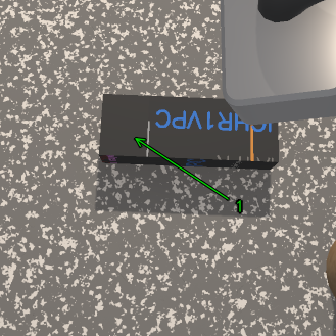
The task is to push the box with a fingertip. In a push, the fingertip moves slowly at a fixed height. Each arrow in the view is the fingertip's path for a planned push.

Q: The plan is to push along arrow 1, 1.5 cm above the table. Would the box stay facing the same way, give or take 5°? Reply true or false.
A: false
